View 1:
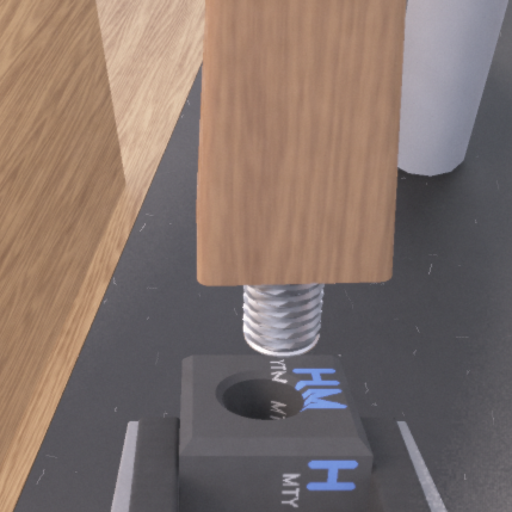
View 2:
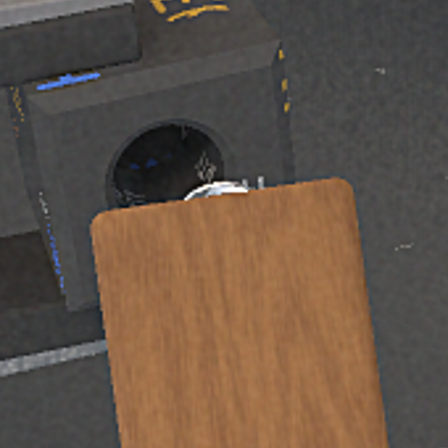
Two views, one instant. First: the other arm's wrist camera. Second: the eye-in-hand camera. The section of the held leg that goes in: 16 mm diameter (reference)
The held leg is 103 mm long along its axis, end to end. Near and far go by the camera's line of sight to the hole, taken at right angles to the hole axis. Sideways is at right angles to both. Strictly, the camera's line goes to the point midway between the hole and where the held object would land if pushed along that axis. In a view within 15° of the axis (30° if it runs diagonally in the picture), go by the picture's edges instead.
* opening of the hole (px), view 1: (263, 393)
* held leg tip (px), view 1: (281, 335)
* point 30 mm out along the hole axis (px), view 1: (269, 257)
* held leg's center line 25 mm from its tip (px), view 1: (286, 229)
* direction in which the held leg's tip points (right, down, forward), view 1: [0.03, 0.80, 0.59]
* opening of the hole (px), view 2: (170, 182)
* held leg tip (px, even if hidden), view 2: (223, 228)
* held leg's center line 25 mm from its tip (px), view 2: (235, 314)
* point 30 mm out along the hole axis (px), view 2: (220, 275)
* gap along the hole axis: 11.0 mm
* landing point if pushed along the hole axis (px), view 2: (205, 196)
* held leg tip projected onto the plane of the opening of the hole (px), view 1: (278, 381)
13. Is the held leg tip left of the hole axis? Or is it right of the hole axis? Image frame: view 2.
right
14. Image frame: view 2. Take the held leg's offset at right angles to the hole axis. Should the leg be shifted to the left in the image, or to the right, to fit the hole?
It should be shifted to the left.
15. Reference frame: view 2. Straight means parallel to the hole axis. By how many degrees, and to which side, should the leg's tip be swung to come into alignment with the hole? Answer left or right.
9 degrees, left
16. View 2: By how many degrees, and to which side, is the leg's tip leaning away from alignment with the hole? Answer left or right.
9 degrees, right
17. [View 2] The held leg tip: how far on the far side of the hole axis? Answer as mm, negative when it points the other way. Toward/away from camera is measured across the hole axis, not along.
4.9
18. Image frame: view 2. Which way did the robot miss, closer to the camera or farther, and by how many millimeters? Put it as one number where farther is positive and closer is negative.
+4.9 mm
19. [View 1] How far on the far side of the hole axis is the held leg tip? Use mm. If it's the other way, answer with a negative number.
5.2
